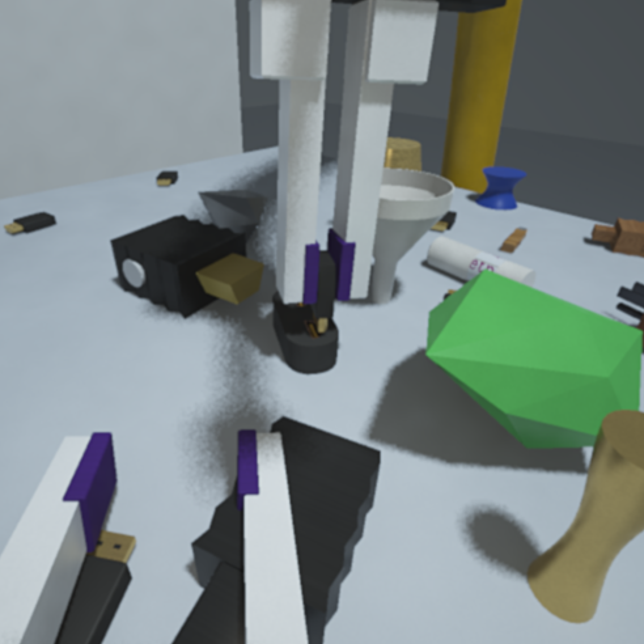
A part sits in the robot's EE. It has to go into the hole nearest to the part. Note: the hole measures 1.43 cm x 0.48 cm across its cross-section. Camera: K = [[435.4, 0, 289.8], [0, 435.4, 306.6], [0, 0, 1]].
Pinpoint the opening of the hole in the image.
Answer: (313, 329)
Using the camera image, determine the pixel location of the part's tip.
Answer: (320, 324)
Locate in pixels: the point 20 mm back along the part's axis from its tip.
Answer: (321, 288)
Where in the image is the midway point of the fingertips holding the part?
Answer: (320, 292)
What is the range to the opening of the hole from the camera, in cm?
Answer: 21.8 cm
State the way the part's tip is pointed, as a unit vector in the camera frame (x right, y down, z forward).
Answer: [0.00, 0.87, 0.50]
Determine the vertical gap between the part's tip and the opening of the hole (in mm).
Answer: 3.2
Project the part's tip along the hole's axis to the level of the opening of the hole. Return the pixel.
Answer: (319, 329)
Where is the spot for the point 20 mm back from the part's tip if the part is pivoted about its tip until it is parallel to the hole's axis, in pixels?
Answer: (321, 289)
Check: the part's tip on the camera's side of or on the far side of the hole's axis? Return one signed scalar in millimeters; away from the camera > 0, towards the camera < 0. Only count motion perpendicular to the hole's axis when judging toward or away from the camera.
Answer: -0.3
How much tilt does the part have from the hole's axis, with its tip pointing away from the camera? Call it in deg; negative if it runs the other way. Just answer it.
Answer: -2
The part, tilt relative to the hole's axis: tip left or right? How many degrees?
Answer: 1° right
